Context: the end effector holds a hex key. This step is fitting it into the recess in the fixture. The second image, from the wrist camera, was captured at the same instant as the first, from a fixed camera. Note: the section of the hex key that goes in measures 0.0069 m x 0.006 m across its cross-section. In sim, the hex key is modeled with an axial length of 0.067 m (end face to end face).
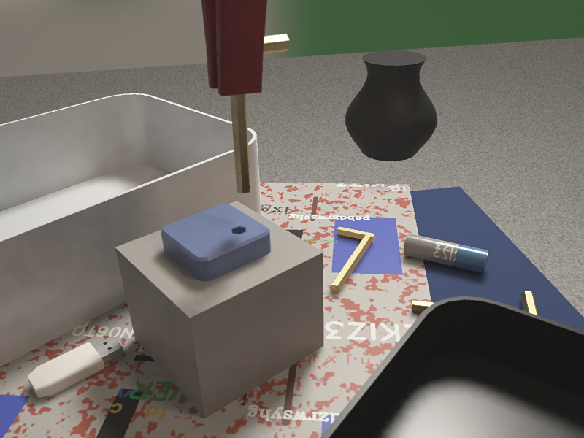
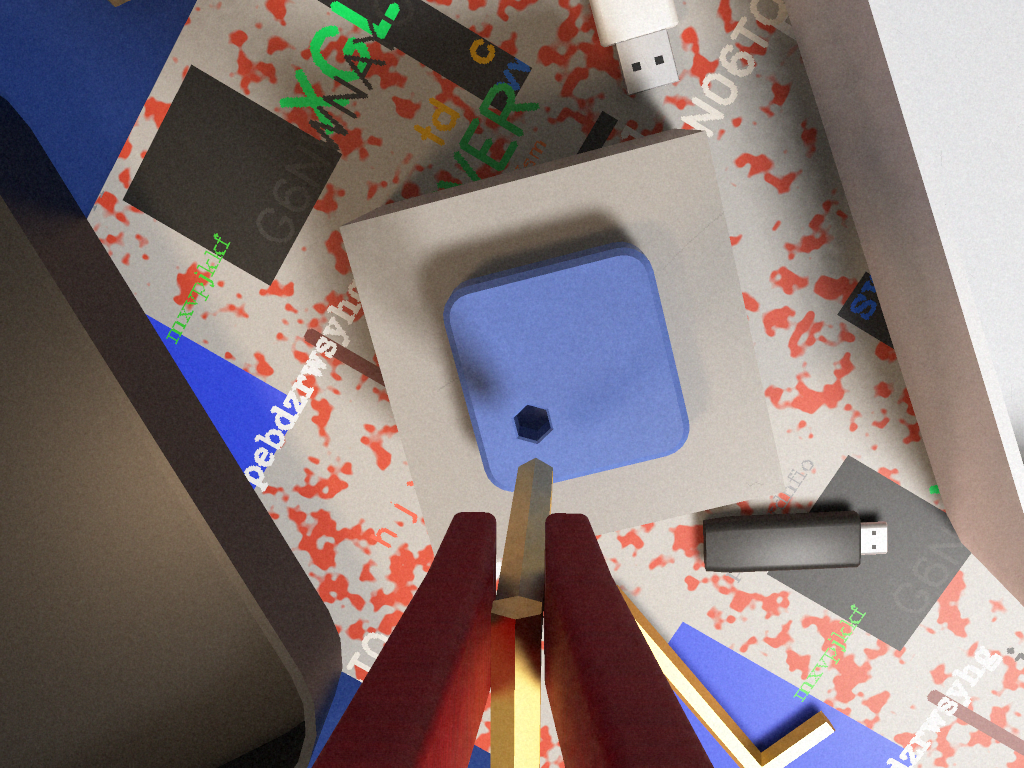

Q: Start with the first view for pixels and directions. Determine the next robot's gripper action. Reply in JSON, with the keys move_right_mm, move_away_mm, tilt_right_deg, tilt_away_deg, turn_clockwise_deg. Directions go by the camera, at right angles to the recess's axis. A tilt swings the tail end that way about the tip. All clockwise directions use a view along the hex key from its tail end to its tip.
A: {"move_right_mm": -4.0, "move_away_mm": -2.3, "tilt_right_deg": -1, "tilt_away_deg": 1, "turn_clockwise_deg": -15}
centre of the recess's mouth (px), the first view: (238, 229)
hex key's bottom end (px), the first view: (244, 191)
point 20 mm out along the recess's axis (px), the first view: (235, 191)
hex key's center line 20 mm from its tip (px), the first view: (241, 150)
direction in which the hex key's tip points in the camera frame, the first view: [0.02, 0.86, 0.50]
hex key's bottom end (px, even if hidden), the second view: (535, 475)
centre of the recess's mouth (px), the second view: (532, 423)
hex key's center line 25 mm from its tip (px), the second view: (529, 525)
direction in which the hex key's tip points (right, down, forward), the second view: [0.06, -0.23, 0.97]
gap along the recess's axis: 18.8 mm
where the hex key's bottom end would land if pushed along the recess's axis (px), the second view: (537, 446)
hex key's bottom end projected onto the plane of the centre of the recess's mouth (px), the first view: (246, 226)
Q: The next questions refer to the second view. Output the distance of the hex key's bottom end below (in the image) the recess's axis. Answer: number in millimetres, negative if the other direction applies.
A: +4.5
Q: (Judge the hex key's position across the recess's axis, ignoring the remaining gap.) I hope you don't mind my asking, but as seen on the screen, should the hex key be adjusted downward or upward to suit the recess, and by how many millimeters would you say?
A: Upward, 4.5 mm
